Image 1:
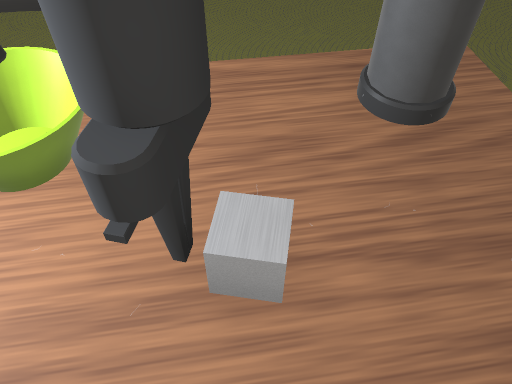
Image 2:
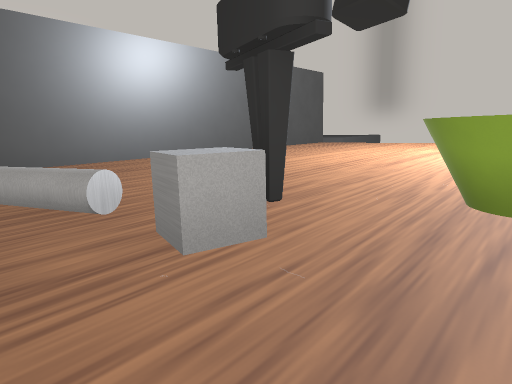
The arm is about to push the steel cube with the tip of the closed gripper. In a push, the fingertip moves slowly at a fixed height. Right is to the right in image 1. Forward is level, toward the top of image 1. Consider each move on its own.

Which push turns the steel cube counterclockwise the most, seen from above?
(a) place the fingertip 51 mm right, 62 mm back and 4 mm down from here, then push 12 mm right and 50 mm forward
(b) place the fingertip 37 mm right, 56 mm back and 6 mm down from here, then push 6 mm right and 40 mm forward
(a)

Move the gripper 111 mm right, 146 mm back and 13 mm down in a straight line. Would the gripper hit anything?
Yes

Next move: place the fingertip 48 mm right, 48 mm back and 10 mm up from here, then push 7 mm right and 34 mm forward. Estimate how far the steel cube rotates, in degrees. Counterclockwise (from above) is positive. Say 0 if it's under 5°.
18
